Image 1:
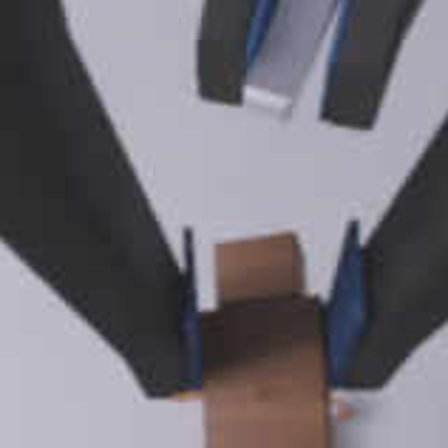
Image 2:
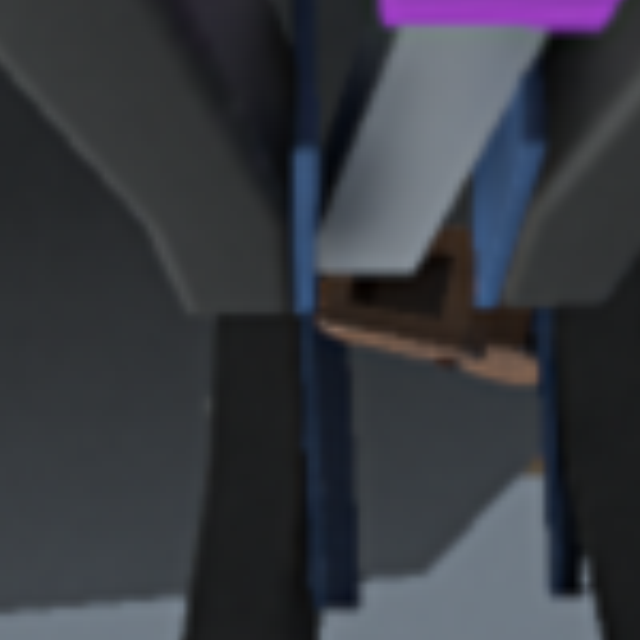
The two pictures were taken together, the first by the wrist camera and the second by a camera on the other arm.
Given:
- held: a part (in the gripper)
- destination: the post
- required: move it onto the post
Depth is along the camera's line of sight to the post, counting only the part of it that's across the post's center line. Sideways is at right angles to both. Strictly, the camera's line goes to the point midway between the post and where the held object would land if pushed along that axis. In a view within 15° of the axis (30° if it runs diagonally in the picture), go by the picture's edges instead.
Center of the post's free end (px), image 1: (265, 109)
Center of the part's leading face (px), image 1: (260, 250)
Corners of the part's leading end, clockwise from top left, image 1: (212, 242), (295, 229), (306, 257), (228, 269)
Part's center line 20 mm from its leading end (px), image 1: (264, 349)
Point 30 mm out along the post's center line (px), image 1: (212, 234)
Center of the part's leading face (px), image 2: (400, 279)
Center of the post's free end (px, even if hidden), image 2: (355, 242)
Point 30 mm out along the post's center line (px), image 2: (313, 334)
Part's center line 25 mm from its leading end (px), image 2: (447, 311)
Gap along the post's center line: 26.9 mm
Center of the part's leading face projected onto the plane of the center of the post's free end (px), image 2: (449, 189)
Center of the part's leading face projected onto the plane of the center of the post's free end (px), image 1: (305, 140)

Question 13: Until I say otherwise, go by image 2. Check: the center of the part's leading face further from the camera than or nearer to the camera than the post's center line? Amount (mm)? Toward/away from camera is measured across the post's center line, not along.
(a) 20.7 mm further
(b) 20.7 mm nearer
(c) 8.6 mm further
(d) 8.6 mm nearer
c

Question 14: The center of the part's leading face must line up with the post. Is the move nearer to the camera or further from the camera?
Nearer

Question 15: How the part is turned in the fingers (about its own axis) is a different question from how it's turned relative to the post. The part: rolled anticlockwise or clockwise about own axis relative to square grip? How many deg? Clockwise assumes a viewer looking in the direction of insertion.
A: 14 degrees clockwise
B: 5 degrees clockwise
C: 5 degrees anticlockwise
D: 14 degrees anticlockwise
D

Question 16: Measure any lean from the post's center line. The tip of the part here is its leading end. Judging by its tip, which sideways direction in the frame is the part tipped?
Left

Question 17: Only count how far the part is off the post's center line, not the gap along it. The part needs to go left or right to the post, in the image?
Left

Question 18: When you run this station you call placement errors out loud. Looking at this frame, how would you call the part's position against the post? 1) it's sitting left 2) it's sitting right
2

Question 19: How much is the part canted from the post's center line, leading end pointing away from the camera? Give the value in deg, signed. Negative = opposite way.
-18

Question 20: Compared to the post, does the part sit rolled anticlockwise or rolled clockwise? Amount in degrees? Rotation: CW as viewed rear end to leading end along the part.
14 degrees anticlockwise
